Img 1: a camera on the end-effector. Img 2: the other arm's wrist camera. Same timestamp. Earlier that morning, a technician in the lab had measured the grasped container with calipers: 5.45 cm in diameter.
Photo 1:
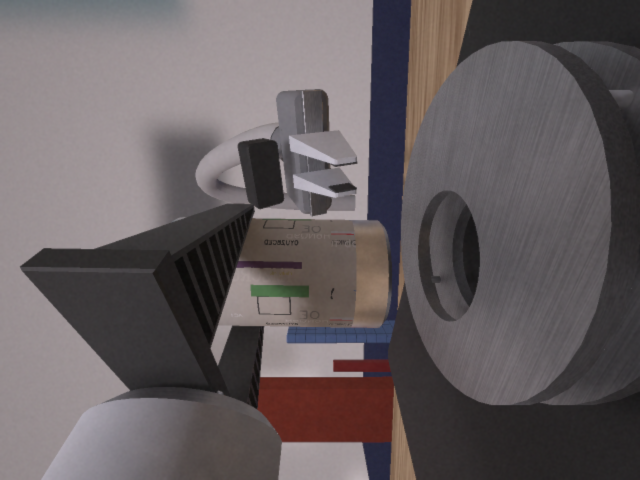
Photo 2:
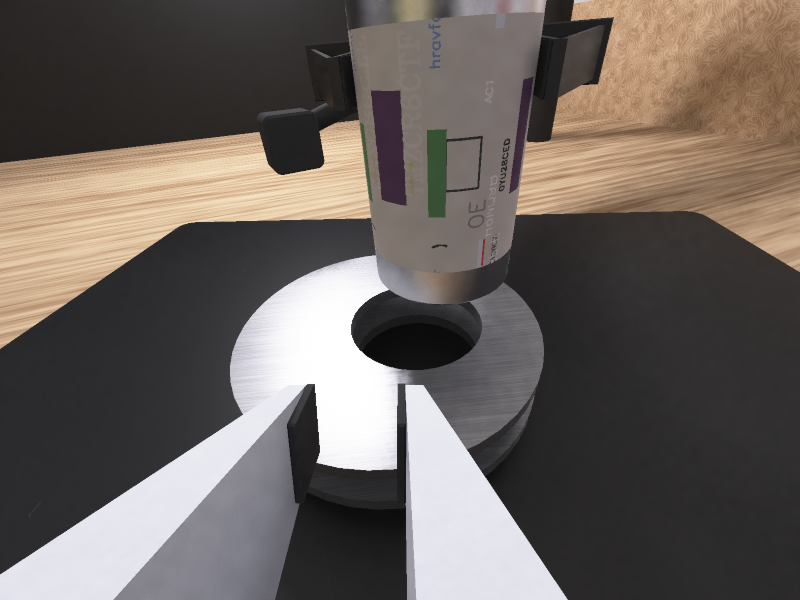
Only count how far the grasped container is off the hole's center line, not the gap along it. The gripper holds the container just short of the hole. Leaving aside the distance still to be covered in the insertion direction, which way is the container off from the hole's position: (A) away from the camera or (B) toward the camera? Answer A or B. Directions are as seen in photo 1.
A
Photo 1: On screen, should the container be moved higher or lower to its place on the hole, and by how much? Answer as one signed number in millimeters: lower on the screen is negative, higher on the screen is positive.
+9.1 mm
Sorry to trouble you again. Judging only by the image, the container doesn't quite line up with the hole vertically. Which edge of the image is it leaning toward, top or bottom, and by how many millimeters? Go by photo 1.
Bottom, 9.1 mm
